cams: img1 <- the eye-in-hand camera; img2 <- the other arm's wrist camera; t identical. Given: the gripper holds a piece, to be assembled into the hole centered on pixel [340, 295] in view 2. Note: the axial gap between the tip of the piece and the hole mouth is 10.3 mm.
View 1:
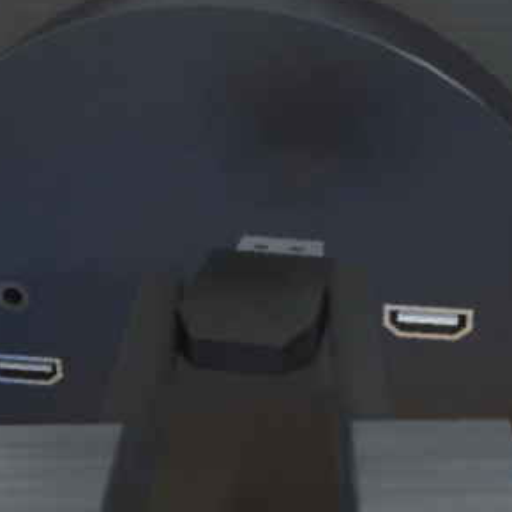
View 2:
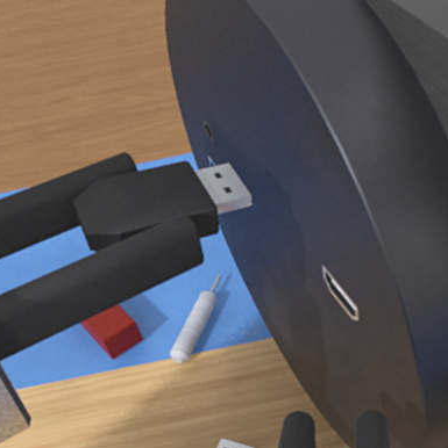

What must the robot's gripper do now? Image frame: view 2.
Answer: Tilt the piece's tail end 7° toward the bottom of the picture and 3° further from the camera, pivoting on its tip. Shift the piece 32.4 mm toward the bottom of the picture and 3.8 mm nearer to the camera. Then push it straight in.
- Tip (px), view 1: (283, 250)
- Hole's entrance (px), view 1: (427, 322)
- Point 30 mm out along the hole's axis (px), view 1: (428, 436)
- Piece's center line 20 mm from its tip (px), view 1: (259, 303)
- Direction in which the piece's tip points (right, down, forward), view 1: [0.17, -0.24, 0.96]
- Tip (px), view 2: (241, 186)
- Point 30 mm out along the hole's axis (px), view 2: (222, 350)
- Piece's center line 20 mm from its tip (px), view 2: (155, 207)
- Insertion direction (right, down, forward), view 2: [0.85, -0.40, 0.33]
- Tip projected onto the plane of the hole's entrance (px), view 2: (281, 171)
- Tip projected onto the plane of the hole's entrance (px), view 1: (291, 220)
